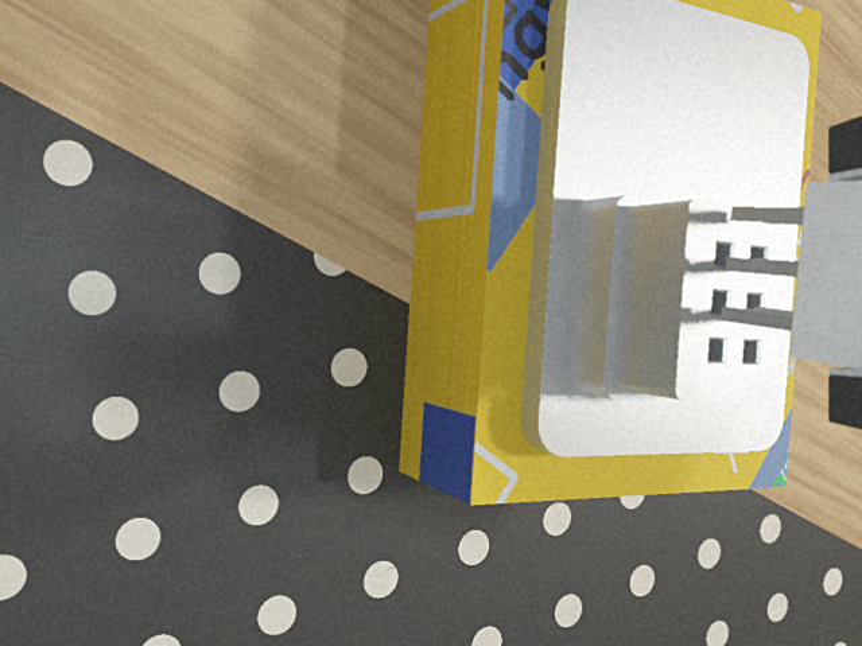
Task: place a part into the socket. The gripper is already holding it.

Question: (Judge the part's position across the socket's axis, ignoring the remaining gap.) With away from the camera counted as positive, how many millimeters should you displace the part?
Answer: 2.7 mm
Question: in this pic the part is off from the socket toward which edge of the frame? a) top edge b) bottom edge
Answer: a
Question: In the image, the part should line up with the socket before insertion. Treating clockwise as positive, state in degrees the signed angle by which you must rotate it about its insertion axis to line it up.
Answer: +3°
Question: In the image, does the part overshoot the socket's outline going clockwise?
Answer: No.
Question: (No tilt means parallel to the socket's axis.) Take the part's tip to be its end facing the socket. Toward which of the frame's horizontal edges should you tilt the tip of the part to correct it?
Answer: Toward the bottom edge
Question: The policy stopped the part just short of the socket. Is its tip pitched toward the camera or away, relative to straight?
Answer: Its tip is pitched toward the camera.
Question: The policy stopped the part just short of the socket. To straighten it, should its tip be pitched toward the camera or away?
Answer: Its tip should be pitched away from the camera.
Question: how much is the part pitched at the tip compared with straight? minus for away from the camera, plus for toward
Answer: +4°
